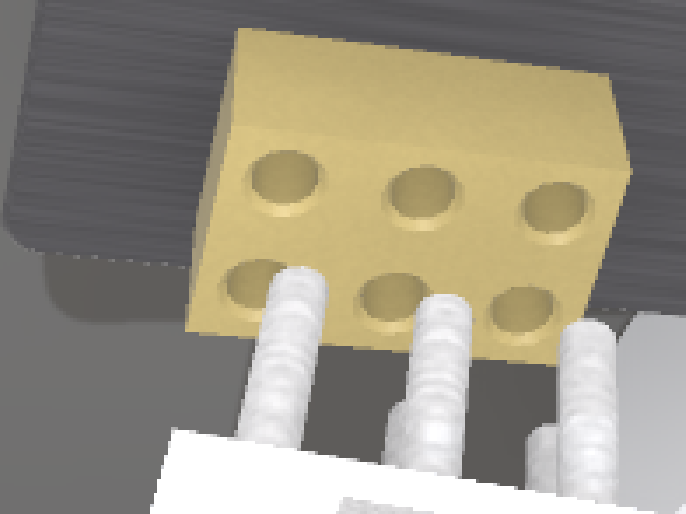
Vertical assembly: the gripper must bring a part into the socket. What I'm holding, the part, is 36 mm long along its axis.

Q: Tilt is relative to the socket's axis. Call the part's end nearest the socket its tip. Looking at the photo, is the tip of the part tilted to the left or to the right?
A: To the right.

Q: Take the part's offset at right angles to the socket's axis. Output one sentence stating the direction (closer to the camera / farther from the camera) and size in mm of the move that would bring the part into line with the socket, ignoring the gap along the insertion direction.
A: Move it 3 mm closer to the camera.

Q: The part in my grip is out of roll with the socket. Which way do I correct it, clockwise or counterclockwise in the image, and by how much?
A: Clockwise, by 2°.

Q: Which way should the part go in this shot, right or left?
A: It should go left.
